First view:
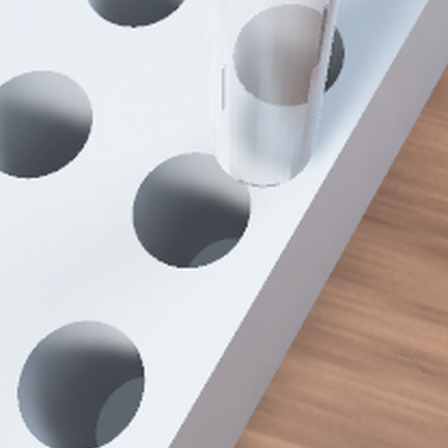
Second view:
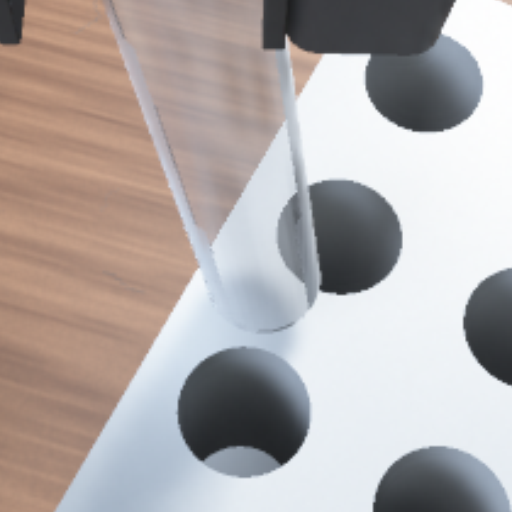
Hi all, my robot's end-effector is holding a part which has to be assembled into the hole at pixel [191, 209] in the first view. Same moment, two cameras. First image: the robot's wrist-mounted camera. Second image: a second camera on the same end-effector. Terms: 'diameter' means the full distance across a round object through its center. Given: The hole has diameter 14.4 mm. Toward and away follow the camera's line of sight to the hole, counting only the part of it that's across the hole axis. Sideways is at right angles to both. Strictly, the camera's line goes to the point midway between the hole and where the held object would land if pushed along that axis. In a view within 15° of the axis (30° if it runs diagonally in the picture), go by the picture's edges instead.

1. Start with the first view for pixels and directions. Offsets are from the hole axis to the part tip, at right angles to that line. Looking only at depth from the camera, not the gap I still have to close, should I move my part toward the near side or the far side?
Toward the near side.
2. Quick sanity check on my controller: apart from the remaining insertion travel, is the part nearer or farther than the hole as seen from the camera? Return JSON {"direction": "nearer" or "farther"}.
{"direction": "farther"}
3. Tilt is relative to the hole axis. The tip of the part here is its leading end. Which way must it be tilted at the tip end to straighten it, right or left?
right
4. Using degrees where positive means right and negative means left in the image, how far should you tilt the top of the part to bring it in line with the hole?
-6°
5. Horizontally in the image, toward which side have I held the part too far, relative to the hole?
The right.
